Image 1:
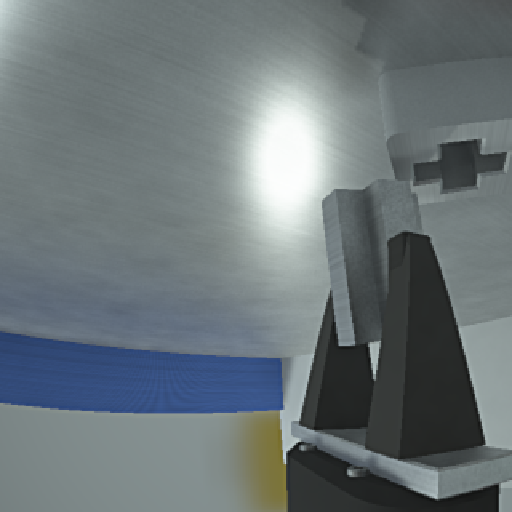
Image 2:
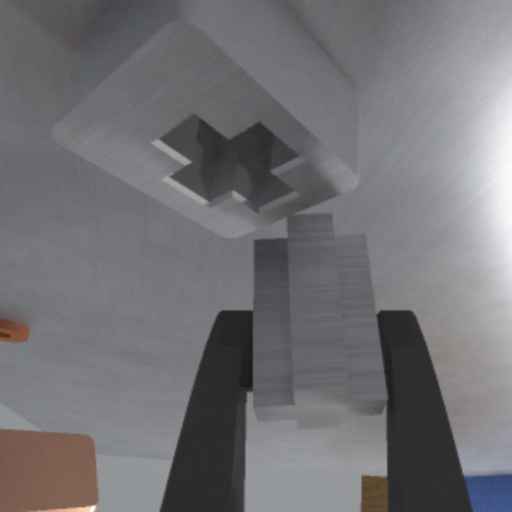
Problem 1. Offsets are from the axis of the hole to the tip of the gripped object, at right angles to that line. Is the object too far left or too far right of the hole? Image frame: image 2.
right

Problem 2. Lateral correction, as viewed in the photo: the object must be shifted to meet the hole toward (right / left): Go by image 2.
Left

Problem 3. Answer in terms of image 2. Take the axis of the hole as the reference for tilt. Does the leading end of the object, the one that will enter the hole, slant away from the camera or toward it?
away

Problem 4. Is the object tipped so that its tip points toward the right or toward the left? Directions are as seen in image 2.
Its tip points toward the left.

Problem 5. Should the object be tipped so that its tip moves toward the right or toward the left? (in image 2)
Its tip should move toward the right.

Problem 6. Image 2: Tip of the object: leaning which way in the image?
Left

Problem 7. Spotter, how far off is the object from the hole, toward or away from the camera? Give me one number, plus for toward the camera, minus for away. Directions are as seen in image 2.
-21 mm
